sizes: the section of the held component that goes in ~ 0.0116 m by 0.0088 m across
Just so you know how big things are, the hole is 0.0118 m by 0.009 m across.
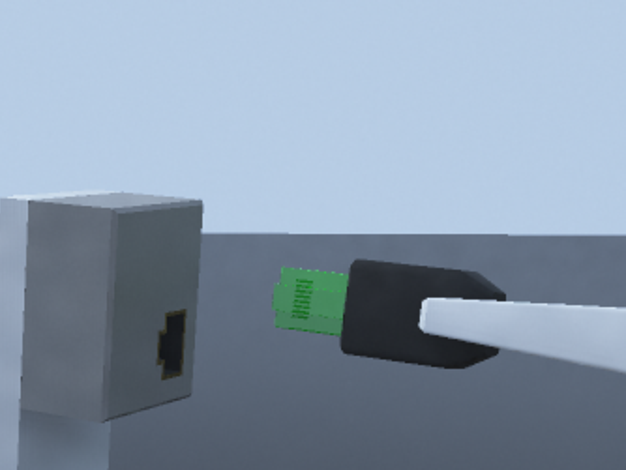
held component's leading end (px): (284, 297)
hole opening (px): (173, 344)
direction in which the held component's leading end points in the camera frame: [-0.82, -0.14, 0.56]
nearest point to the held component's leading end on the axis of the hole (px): (261, 357)
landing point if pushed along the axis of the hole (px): (197, 286)
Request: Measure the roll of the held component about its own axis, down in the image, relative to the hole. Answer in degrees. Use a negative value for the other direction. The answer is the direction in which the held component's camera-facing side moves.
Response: -7
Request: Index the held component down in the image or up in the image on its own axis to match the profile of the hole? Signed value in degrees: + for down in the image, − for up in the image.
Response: 7
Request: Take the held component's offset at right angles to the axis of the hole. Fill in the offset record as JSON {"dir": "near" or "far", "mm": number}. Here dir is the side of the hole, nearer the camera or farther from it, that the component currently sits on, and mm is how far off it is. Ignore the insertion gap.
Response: {"dir": "far", "mm": 6}
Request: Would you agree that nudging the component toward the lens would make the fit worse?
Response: No
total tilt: 0°
